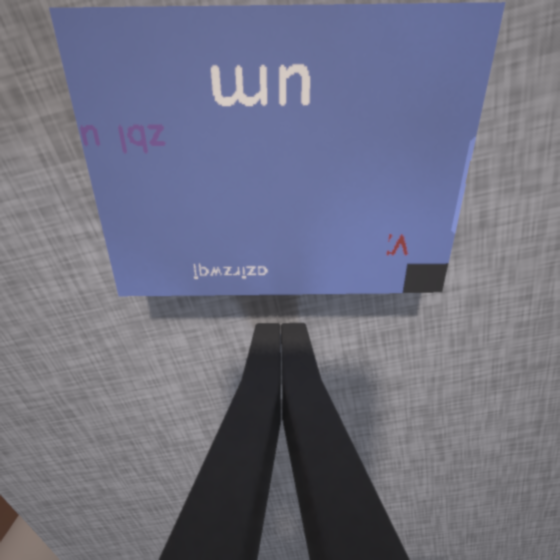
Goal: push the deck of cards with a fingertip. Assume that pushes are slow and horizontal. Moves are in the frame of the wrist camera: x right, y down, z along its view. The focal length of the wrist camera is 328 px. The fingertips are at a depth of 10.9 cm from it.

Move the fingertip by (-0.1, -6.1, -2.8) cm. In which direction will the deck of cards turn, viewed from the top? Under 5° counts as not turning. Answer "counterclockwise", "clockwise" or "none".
none
